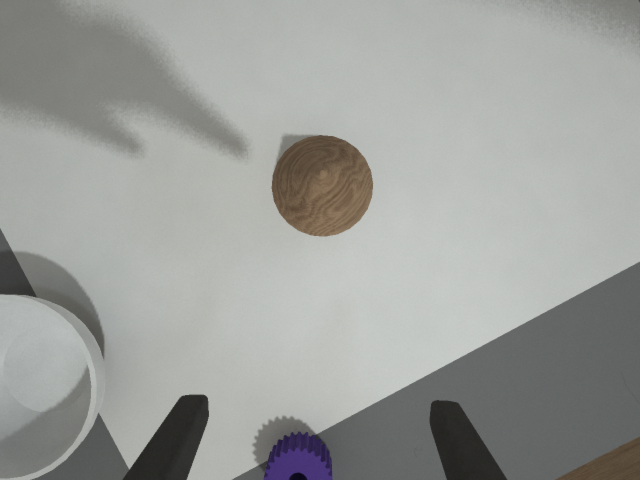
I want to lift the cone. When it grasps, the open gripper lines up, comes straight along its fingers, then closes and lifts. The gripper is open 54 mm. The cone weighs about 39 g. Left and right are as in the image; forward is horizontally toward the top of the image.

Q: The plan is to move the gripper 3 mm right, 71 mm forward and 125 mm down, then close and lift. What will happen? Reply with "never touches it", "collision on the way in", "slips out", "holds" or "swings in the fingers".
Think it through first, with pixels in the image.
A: Open fingertips: (275, 182) and (377, 184)
Their height above the table: 51 mm
Way in: clear.
The fingers overlap it by 2 mm from their tips.
They meet a corner or a slope.
That's too steep for friction to hold.
Answer: slips out

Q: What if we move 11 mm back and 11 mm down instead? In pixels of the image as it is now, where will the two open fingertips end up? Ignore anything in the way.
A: (219, 434) and (420, 439)

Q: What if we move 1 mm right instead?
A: (213, 407) and (435, 412)

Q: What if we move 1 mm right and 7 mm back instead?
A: (213, 436) and (434, 441)

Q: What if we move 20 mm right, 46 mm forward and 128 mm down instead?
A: (307, 230) and (408, 232)

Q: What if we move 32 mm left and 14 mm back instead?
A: (77, 464) and (298, 470)

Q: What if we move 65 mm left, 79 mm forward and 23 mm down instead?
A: (10, 112) and (190, 116)
